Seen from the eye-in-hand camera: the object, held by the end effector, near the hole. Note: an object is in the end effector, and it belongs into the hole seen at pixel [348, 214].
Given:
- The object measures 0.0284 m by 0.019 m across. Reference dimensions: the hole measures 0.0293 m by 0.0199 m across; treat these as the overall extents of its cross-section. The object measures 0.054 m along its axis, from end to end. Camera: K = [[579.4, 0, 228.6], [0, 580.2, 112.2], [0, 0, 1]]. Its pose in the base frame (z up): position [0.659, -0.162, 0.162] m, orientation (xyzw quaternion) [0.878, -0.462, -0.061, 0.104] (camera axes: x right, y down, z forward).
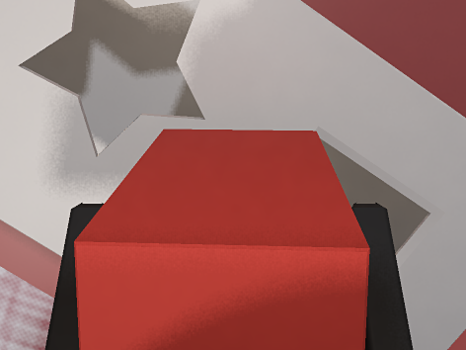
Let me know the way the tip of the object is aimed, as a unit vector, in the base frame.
[-0.03, -0.07, -1.00]
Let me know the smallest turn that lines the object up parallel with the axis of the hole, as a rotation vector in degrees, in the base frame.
[4, -2, 0]
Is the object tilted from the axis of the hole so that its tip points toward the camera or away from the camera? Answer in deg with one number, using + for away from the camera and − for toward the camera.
4
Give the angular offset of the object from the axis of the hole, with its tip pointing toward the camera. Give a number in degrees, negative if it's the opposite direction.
-4
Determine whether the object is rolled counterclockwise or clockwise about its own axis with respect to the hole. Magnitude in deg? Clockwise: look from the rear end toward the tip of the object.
Counterclockwise, 34°
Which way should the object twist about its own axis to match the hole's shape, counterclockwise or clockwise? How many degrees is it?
Clockwise, 34°
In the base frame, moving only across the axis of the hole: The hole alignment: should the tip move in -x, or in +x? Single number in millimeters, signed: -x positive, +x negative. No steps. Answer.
-3.3
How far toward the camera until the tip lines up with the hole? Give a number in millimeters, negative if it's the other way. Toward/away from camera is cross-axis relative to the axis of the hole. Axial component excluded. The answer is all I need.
-17.7
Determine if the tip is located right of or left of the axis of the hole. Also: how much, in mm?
Left, 19.1 mm
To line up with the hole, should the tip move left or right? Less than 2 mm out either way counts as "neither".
Right
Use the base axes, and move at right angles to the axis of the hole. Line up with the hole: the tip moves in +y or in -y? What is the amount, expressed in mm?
-y, 25.8 mm
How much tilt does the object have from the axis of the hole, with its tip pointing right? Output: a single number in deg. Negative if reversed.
1
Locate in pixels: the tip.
(239, 178)
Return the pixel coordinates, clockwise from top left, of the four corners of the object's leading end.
(163, 128), (316, 130), (313, 228), (165, 225)
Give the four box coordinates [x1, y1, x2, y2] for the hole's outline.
[264, 139, 432, 284]
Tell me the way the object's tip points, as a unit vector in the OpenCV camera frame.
[0.05, -0.18, 0.98]
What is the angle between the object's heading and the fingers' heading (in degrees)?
42°
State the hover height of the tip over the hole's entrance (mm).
10.7 mm
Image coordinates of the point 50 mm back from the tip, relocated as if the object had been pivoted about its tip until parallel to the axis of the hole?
(242, 344)
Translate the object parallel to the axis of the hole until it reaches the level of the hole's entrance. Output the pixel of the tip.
(239, 160)
